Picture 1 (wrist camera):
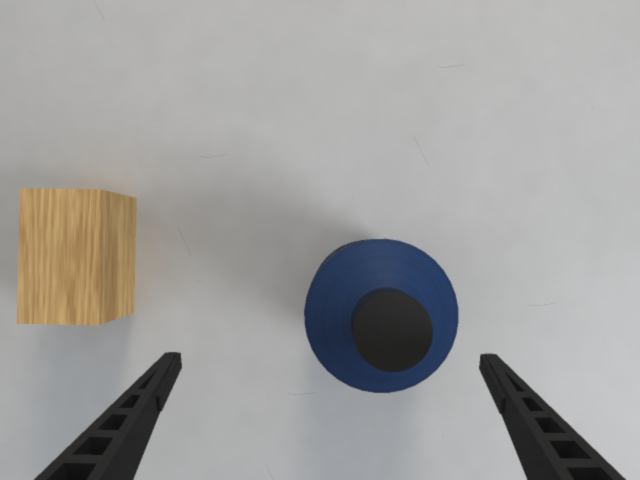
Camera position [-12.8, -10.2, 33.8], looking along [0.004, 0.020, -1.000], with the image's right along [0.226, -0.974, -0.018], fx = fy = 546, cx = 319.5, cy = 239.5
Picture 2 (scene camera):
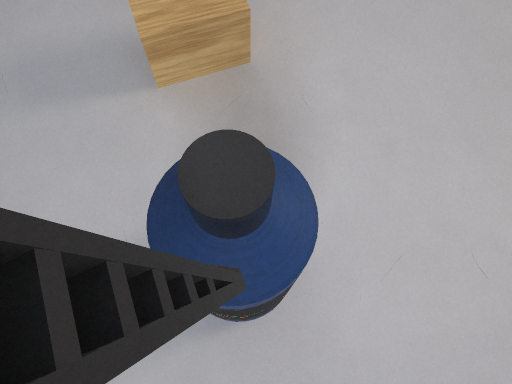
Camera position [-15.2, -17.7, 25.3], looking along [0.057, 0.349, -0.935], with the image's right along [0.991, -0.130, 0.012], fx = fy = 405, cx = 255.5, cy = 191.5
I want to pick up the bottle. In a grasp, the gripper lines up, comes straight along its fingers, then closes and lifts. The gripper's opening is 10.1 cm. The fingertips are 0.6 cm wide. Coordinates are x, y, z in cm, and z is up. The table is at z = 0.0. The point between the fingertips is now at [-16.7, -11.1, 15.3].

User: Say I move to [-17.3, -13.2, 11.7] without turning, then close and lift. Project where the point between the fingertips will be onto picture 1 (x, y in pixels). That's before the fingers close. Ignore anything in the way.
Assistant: [377, 368]

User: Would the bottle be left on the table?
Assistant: Yes

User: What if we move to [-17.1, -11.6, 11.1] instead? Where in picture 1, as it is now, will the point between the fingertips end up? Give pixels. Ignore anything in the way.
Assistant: [340, 350]
